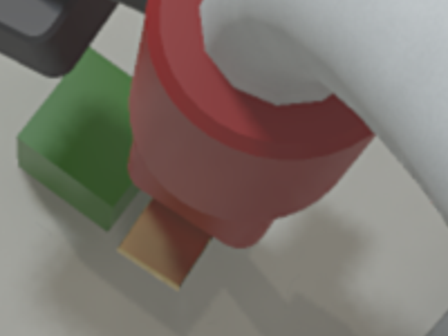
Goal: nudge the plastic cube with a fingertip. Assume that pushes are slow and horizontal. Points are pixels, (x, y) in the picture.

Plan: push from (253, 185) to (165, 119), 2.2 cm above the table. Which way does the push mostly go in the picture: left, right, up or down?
left

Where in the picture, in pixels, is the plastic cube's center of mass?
(98, 141)

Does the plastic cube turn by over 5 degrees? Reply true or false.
true
